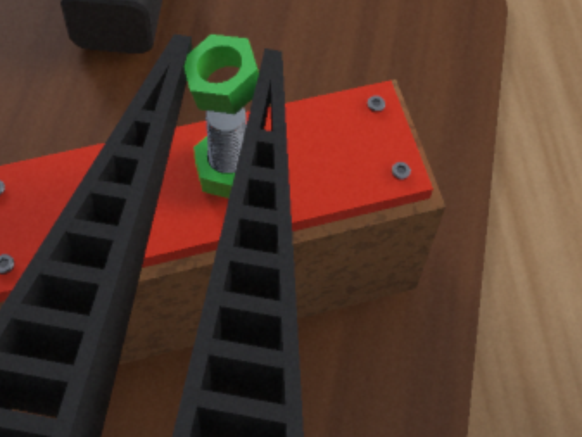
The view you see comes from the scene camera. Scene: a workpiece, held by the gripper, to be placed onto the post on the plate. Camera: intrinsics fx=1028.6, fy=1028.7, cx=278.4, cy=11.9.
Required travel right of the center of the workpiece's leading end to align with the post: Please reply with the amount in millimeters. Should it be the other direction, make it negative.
0
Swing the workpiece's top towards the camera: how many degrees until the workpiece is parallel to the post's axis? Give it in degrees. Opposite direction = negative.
4
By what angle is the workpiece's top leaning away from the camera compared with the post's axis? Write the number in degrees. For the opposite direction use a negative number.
4
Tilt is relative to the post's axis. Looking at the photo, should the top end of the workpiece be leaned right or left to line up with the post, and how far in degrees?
Right, 11°
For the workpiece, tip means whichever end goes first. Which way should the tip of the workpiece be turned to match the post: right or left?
Left
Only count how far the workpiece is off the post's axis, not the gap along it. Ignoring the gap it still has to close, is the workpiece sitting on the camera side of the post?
No
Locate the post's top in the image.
(225, 114)
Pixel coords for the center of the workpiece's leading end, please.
(227, 84)
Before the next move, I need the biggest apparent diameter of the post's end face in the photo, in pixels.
39 px
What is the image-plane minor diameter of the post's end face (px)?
34 px
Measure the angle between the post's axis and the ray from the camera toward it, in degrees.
30°
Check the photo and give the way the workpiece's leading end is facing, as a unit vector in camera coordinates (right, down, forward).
[0.17, 0.62, 0.77]
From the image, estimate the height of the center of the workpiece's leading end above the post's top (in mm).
10 mm
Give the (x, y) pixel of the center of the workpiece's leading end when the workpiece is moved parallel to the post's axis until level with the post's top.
(227, 110)
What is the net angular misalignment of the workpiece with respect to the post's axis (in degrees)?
12°
